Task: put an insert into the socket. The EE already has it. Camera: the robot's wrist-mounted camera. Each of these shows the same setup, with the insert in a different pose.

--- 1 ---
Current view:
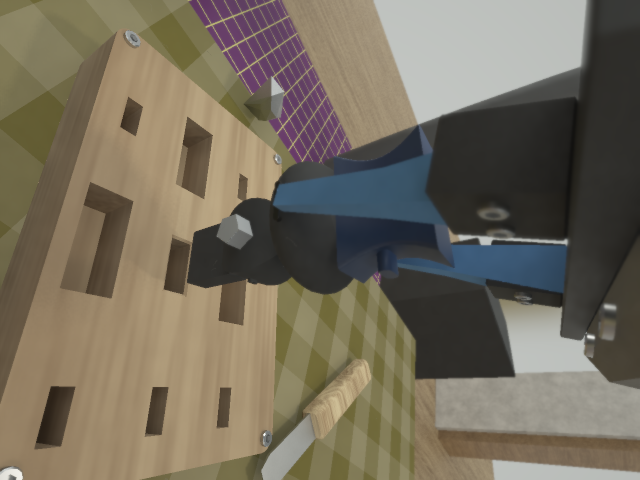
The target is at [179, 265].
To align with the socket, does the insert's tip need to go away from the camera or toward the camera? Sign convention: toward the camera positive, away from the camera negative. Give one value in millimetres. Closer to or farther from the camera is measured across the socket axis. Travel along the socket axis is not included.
0
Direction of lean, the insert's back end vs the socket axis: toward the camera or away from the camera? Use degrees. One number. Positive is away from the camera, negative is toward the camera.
0
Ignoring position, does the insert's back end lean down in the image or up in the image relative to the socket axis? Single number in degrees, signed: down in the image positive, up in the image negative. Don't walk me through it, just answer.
0

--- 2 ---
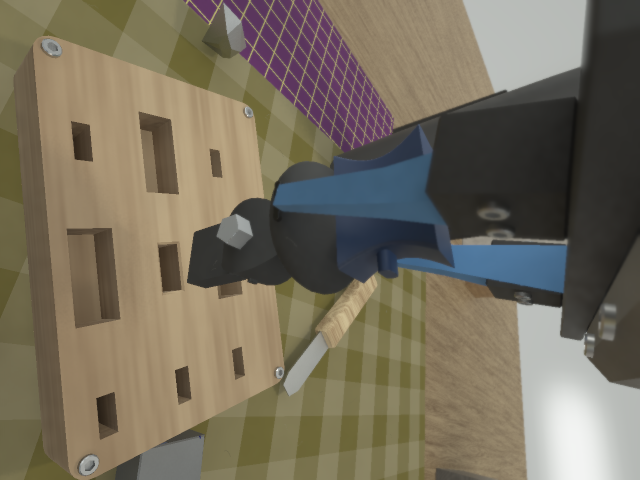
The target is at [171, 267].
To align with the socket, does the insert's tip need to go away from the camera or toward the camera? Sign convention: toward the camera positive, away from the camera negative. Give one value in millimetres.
-6
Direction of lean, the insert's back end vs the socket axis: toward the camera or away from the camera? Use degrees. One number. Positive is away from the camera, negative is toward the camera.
8
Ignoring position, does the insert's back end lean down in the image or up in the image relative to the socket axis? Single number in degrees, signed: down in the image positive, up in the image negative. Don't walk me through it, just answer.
-4

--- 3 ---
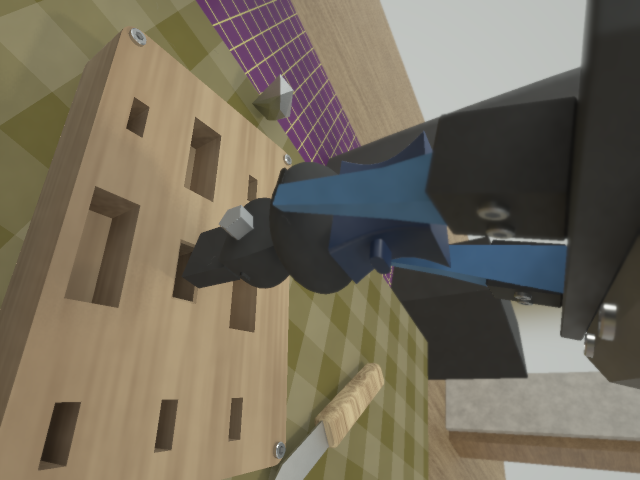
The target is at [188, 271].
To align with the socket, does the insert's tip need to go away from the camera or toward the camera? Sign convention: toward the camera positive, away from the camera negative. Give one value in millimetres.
2
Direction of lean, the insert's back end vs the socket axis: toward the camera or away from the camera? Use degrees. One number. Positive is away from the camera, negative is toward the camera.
1
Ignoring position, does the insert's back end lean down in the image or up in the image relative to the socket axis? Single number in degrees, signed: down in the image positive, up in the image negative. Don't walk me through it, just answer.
1

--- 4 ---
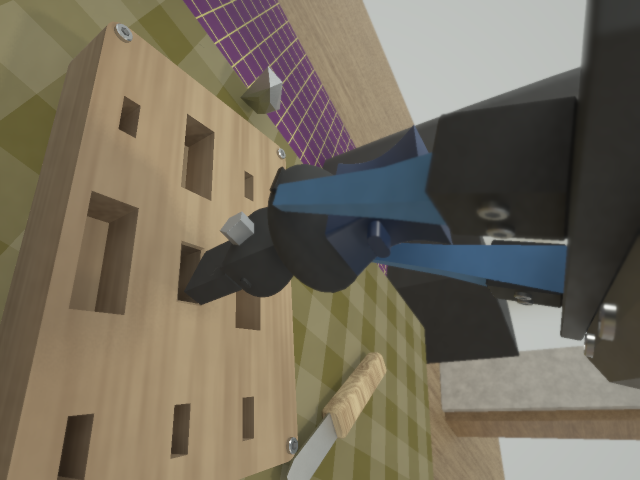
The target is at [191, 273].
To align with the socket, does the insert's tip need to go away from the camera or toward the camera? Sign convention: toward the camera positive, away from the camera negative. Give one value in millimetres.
3
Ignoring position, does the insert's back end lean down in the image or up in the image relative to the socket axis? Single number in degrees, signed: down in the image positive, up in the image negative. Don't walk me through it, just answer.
-5

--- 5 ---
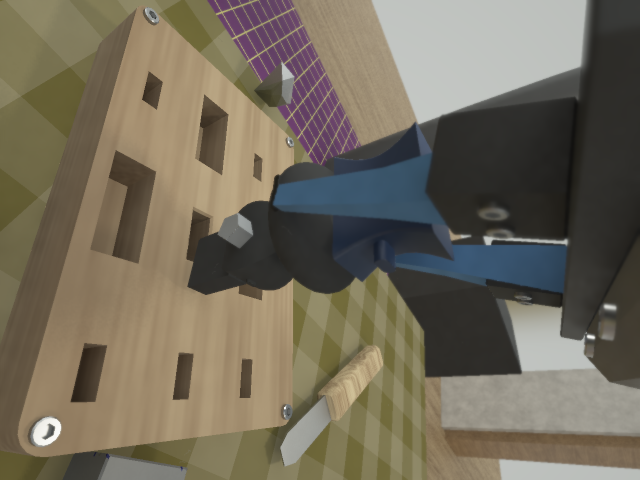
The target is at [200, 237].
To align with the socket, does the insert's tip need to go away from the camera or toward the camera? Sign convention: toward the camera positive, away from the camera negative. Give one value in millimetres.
-7
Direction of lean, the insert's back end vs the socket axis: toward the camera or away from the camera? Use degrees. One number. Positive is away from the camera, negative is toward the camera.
0
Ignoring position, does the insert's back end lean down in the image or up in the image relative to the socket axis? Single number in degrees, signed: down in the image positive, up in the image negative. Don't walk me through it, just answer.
-2

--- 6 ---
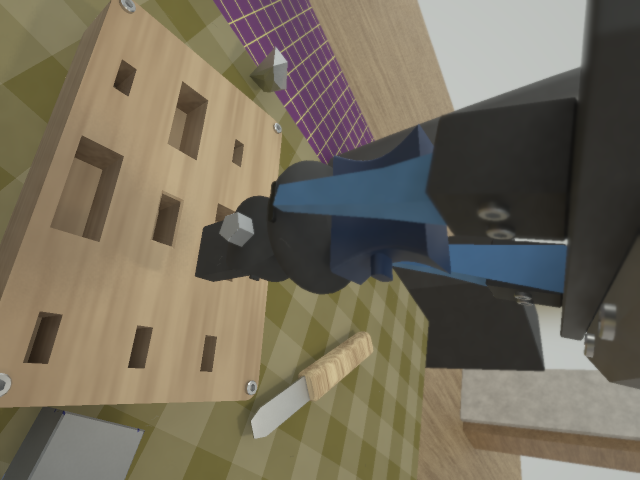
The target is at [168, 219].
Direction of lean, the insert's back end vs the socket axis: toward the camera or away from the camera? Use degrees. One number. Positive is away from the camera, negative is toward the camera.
0
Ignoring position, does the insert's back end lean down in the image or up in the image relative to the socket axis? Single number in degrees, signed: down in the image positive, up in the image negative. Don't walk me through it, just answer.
0

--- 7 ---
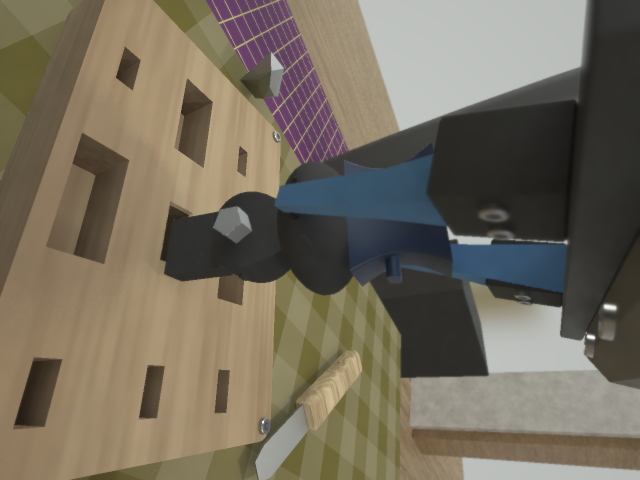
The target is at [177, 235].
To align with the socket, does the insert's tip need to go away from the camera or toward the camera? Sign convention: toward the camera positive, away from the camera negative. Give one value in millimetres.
-3
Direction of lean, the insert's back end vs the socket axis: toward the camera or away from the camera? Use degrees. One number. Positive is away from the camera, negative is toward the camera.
8
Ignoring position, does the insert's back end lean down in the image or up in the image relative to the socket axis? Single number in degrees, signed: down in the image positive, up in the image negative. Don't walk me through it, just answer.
5

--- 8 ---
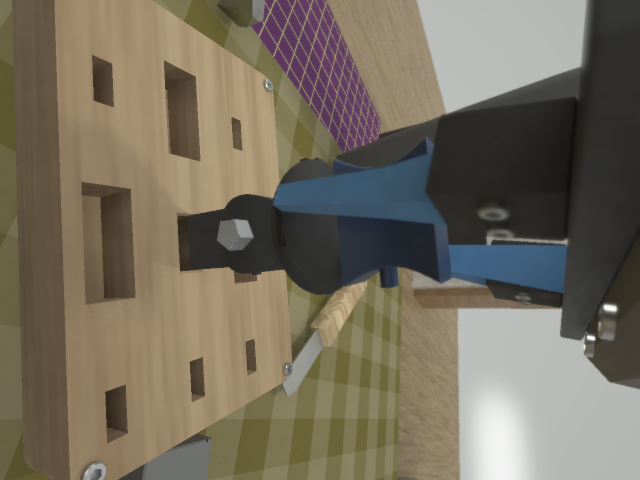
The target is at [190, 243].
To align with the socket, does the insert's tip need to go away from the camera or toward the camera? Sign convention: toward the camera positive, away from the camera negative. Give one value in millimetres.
0
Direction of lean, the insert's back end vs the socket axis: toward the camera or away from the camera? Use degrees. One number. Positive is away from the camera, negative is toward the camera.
0
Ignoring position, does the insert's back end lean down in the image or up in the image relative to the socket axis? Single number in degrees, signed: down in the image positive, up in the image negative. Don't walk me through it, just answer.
0
